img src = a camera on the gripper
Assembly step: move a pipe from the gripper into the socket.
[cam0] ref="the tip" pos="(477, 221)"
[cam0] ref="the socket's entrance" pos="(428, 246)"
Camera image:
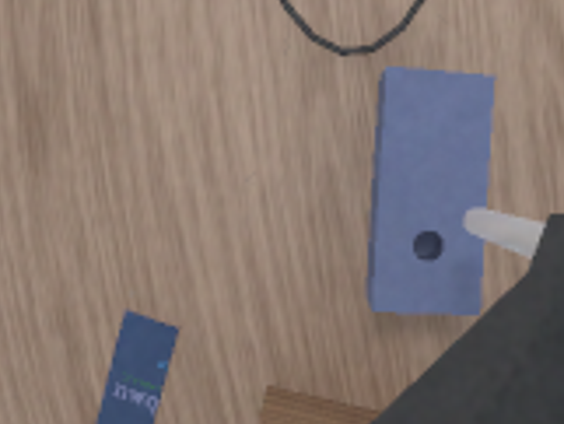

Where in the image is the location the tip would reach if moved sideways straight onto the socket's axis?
(450, 260)
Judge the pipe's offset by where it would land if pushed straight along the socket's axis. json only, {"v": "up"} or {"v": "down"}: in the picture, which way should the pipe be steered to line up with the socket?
{"v": "down"}
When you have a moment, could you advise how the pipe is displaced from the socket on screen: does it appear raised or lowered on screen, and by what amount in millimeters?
Raised, 10 mm
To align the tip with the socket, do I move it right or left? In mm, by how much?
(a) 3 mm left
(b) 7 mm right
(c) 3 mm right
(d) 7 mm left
d
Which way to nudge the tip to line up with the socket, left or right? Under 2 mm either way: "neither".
Left
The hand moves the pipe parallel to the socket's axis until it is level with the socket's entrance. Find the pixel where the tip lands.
(451, 213)
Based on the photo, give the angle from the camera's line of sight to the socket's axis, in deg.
10 degrees
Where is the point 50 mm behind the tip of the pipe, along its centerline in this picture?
(529, 238)
